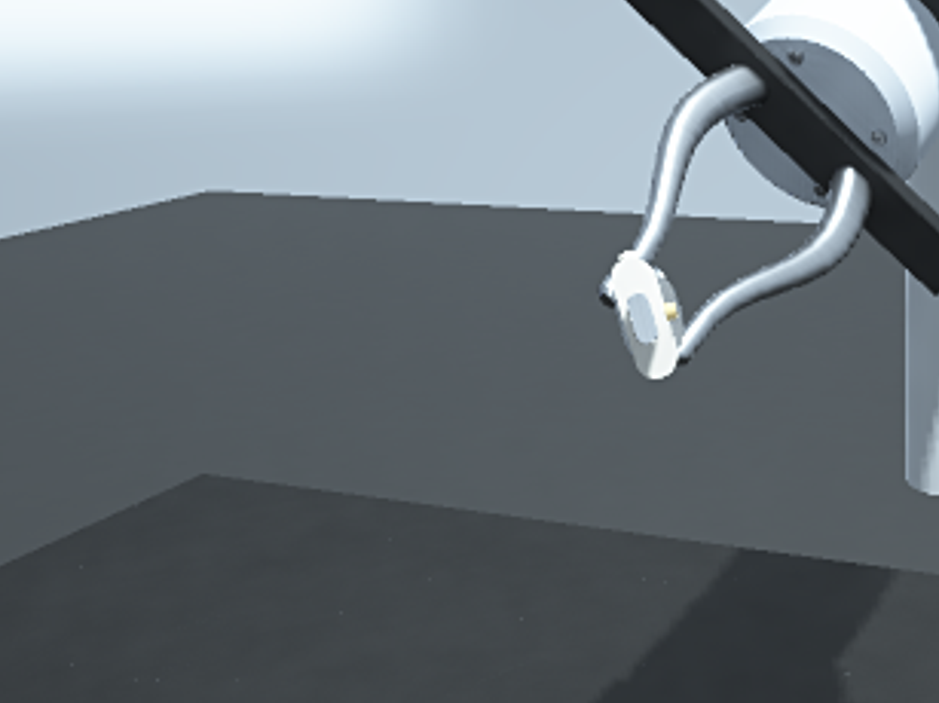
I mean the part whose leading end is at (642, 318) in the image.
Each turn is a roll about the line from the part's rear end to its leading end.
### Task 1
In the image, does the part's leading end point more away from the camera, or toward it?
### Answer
toward

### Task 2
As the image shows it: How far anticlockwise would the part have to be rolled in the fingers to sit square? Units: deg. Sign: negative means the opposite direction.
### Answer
31
